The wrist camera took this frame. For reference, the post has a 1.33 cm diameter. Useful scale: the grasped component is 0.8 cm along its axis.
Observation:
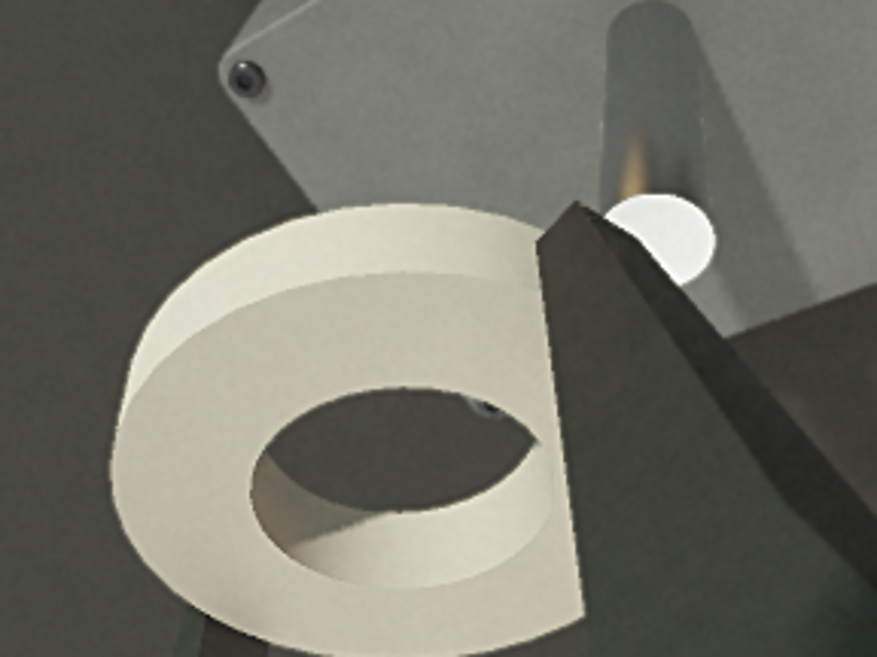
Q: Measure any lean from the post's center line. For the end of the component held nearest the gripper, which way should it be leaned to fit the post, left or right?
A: left

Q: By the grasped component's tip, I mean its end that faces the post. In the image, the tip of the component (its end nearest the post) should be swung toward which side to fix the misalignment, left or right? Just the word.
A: right

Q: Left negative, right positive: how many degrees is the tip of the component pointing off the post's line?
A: -11°

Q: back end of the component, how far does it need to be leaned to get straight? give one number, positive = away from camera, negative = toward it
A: -3°

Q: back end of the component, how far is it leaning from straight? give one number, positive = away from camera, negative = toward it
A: +3°

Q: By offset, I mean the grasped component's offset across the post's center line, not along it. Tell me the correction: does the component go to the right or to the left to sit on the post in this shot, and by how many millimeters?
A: To the right, 23 millimeters

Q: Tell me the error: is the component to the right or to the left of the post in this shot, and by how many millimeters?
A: To the left, 23 millimeters

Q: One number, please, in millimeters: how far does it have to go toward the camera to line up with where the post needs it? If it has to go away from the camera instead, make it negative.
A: -7 mm

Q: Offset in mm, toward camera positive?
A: 7 mm
